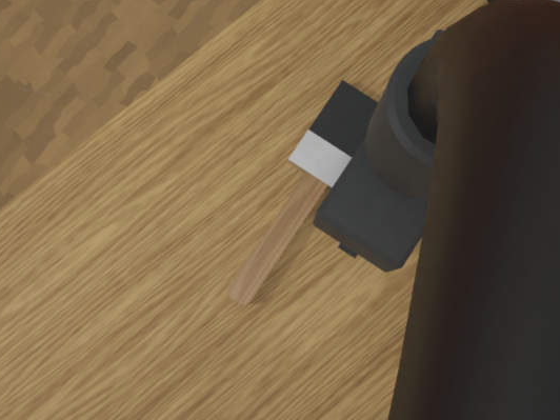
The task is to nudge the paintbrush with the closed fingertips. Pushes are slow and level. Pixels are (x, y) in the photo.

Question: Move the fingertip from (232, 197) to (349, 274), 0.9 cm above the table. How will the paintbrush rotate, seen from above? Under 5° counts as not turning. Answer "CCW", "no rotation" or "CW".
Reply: CCW
